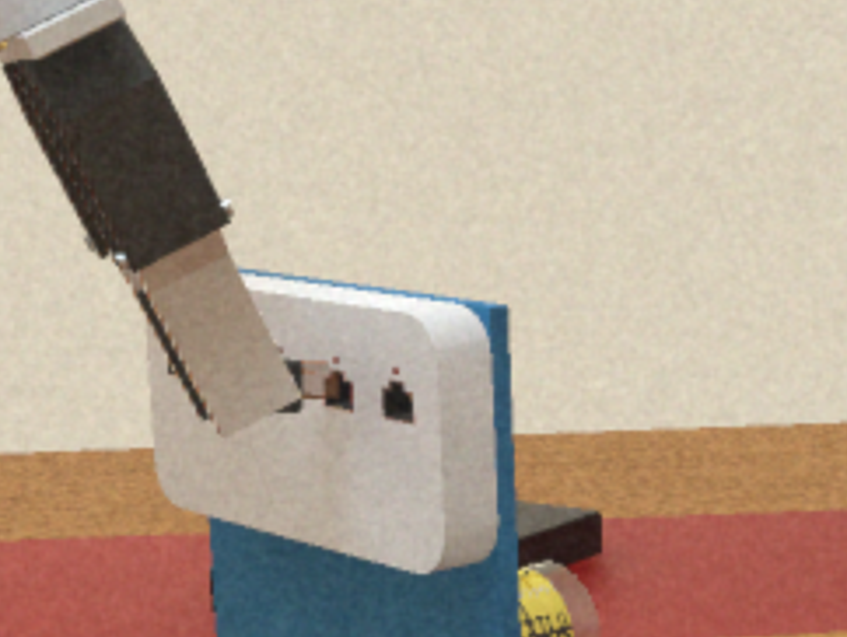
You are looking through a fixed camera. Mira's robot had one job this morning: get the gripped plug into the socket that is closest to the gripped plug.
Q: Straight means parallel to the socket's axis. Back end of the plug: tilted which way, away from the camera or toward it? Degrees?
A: Toward the camera, 14.5°

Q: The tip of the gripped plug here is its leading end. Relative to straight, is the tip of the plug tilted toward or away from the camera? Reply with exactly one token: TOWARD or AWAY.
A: AWAY

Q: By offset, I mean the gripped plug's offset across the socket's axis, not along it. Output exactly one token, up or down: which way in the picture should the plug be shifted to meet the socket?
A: down
